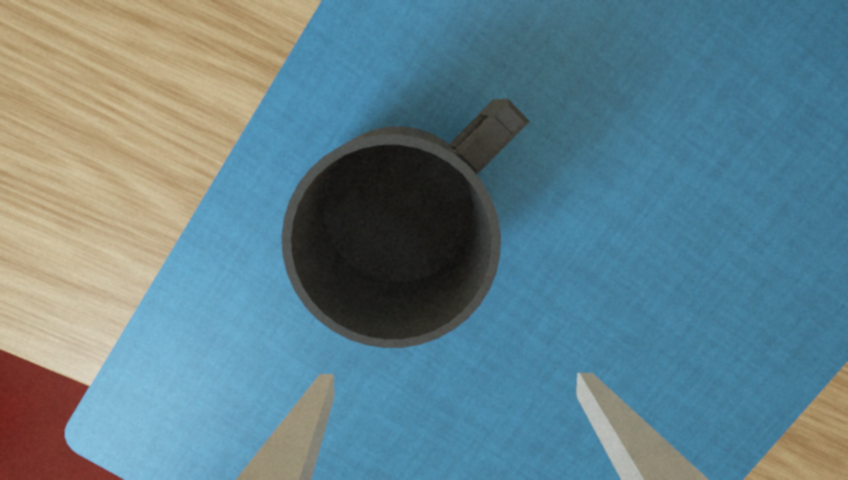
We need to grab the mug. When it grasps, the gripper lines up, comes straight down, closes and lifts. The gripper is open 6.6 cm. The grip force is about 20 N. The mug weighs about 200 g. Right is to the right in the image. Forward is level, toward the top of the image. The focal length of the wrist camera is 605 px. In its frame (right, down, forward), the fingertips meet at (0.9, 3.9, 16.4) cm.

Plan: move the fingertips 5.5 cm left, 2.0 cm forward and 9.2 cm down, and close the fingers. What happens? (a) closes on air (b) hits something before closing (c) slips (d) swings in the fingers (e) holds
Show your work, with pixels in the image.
Open fingertips: (229, 238) and (389, 237)
Their height above the table: 5.2 cm
Way in: clear.
The fingers overlap it by 2.8 cm from their tips.
Width at the pads: 0.4 cm
Once gripped, the pads press on it head-on.
Weight: about 200 g
Center of mass: (405, 211), 4.3 cm horizontally from the middle of where it's gripped
The pads can hold that.
Answer: e

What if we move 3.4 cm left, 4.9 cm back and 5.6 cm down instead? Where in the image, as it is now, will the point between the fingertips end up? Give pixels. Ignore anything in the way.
(356, 435)

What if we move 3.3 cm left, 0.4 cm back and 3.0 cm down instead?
(346, 351)
